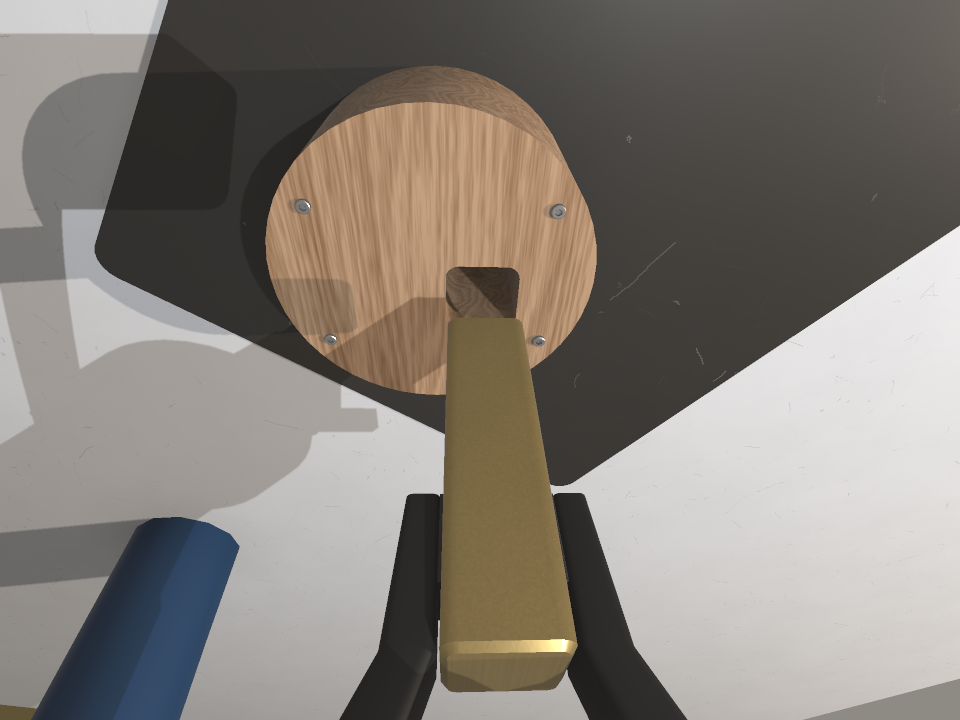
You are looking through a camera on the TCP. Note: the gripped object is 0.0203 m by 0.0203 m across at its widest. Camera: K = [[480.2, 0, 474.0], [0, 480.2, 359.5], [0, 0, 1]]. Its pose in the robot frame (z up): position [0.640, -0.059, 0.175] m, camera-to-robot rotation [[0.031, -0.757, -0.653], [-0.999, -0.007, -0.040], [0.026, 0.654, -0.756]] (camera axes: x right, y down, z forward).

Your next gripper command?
It's lined up and straight, so guide it straight in.
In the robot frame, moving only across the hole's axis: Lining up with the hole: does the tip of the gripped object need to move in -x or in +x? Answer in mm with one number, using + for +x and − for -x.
-0.4
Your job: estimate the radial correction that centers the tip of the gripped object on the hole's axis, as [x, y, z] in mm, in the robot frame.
[-0.4, -0.2, 0.0]
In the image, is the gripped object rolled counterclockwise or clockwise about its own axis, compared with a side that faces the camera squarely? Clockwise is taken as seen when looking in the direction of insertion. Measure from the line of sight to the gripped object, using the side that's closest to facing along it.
clockwise
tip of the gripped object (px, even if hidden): (484, 344)
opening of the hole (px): (481, 299)
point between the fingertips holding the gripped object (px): (494, 514)
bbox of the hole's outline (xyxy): [444, 266, 521, 328]
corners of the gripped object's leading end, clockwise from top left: (452, 318), (518, 319), (513, 368), (452, 368)
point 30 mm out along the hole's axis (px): (485, 360)
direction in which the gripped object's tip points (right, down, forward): [-0.03, -0.65, 0.76]
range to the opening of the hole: 15.5 cm
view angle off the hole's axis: 33.7 degrees
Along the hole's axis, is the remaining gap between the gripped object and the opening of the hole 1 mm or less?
no
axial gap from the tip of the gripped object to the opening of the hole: 23.7 mm
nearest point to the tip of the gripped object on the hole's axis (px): (484, 345)
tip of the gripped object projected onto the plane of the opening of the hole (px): (480, 298)
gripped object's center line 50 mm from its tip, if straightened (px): (494, 499)
